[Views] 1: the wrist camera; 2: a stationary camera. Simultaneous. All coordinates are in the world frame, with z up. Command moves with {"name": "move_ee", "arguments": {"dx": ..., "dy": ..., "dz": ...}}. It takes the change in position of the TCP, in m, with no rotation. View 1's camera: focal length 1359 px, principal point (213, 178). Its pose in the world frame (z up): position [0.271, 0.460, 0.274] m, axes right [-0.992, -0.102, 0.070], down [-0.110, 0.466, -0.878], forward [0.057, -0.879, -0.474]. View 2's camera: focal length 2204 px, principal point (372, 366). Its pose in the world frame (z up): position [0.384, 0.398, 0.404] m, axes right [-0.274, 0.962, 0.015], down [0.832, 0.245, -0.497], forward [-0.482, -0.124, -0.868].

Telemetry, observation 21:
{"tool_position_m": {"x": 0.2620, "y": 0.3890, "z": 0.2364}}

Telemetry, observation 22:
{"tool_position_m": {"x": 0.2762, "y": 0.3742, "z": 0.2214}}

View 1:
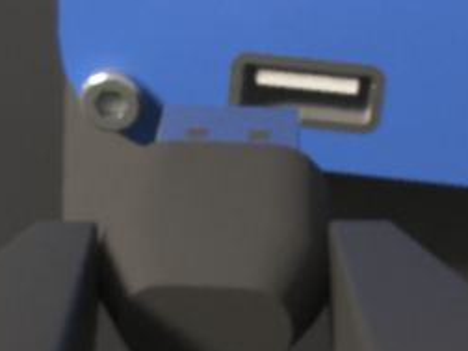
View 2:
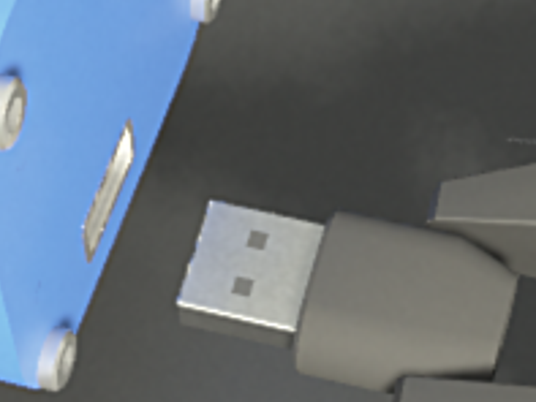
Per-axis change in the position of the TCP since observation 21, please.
{"x": 0.0142, "y": -0.0148, "z": -0.0150}
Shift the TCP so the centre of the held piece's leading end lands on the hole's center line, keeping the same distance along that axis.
{"name": "move_ee", "arguments": {"dx": -0.0062, "dy": 0.0000, "dz": -0.0010}}
